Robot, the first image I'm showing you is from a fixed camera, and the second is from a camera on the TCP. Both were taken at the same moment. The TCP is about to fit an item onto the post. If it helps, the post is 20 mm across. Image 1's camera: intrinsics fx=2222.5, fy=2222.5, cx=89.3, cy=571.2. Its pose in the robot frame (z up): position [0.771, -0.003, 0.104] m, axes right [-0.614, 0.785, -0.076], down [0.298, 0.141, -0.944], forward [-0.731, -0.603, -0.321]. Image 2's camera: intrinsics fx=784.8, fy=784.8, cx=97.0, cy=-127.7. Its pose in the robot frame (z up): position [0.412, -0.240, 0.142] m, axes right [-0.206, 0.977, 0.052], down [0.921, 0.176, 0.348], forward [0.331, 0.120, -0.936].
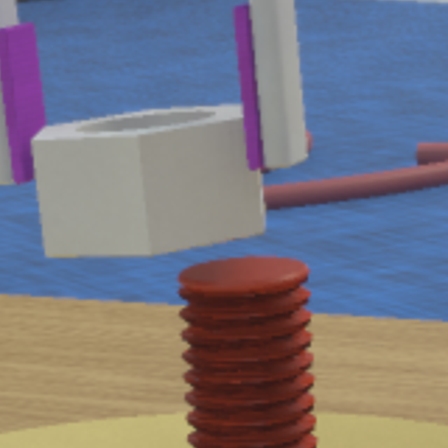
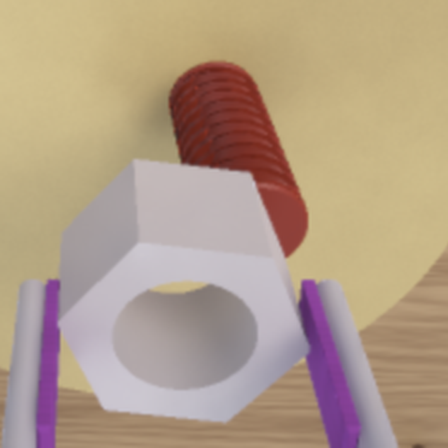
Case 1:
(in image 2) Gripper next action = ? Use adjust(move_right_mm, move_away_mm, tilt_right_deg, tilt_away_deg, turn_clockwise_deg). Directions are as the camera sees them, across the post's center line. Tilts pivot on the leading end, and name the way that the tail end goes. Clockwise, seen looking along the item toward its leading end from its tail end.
adjust(13.5, 5.4, 3, 2, 0)
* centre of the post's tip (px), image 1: (242, 268)
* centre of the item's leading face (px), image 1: (157, 236)
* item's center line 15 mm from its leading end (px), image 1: (146, 135)
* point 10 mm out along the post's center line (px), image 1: (239, 200)
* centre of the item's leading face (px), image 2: (173, 244)
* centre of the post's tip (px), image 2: (253, 230)
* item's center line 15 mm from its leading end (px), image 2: (183, 324)
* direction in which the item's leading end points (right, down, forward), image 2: [0.00, -0.33, 0.94]
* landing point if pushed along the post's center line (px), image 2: (170, 224)
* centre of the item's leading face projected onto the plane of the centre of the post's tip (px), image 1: (159, 264)
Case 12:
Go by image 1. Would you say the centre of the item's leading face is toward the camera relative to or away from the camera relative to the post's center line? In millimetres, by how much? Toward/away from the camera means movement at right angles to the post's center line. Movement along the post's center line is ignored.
away, 7.7 mm
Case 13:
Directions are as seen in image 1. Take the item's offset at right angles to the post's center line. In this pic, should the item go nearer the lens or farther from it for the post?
Nearer
